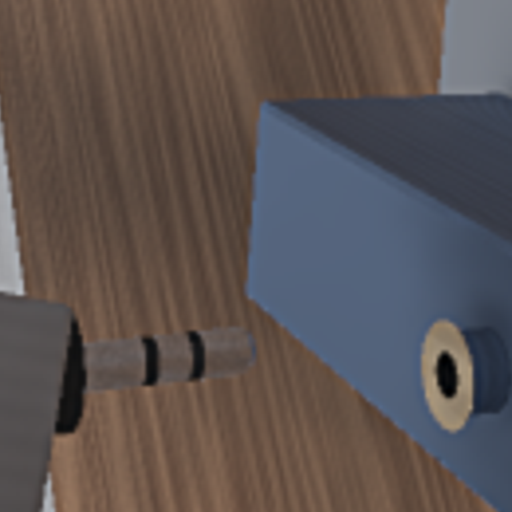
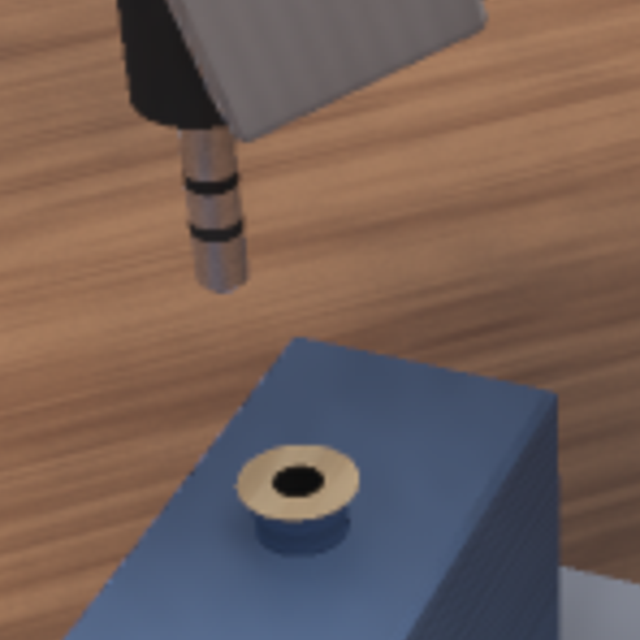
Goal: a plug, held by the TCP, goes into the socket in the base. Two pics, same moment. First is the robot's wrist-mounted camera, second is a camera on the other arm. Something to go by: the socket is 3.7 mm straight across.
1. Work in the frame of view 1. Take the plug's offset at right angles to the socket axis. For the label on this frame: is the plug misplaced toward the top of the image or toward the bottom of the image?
Top
